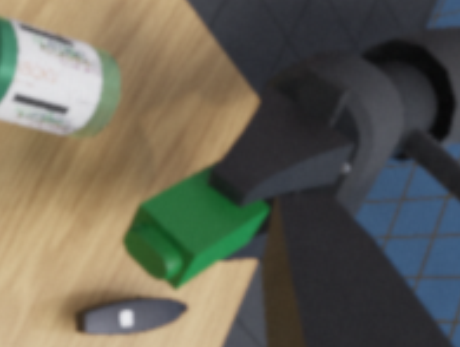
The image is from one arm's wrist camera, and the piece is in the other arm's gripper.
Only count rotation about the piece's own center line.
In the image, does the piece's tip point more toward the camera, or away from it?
Toward
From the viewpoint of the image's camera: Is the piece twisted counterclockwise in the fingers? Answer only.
No
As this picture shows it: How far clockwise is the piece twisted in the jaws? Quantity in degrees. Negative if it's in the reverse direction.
6.5
